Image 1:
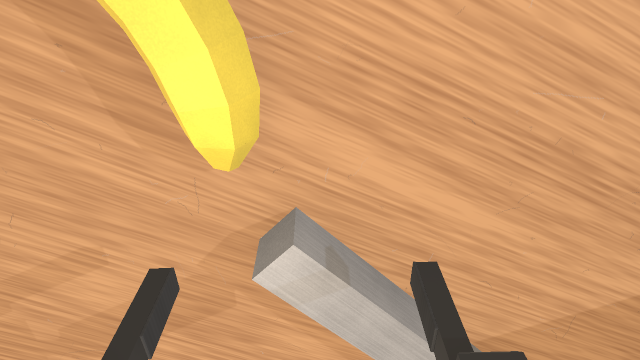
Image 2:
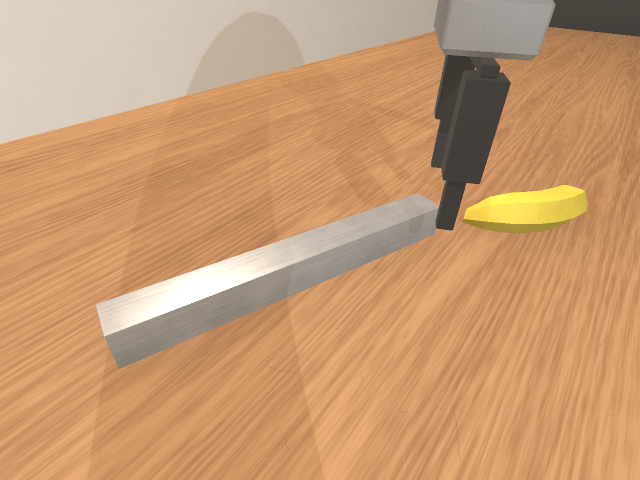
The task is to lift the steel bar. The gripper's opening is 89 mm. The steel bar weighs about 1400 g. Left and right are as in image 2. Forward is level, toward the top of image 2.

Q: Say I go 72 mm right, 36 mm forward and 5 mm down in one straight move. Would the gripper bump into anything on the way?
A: No
